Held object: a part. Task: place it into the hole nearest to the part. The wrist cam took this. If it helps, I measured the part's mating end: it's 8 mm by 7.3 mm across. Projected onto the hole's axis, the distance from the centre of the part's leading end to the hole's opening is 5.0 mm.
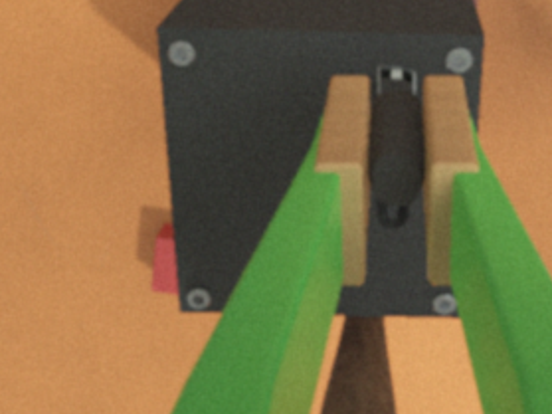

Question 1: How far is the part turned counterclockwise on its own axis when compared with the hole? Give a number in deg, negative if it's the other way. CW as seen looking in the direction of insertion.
2
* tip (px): (396, 95)
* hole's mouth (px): (396, 85)
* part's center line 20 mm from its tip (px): (396, 136)
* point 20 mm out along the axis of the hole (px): (396, 130)
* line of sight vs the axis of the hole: 26 degrees
